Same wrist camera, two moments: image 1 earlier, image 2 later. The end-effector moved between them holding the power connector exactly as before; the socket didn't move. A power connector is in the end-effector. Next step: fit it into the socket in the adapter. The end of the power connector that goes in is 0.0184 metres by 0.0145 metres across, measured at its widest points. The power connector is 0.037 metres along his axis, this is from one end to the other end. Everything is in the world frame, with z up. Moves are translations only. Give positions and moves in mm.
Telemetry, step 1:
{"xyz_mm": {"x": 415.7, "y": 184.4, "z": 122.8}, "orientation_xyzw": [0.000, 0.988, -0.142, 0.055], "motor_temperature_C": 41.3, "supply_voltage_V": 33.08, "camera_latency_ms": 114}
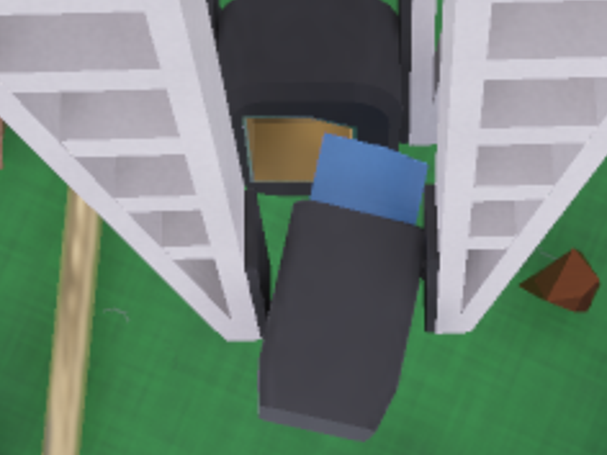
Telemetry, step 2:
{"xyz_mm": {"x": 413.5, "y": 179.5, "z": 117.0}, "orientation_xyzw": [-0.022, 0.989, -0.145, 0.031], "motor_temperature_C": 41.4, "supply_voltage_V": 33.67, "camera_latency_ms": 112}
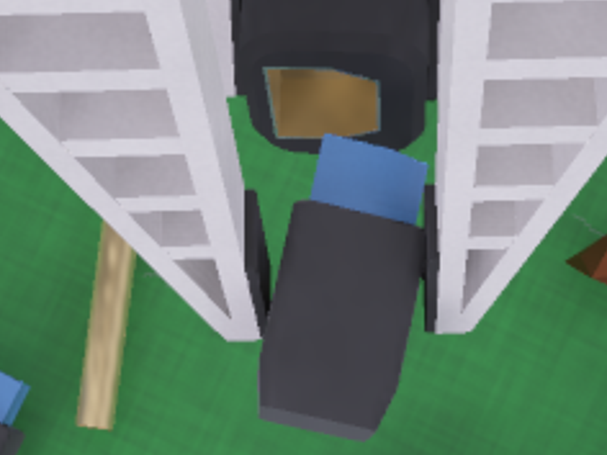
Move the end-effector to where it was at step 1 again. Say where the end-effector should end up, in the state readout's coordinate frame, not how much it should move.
{"x": 415.7, "y": 184.4, "z": 122.8}
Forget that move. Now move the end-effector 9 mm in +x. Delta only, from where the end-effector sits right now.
{"x": 9.0, "y": 0.0, "z": 0.0}
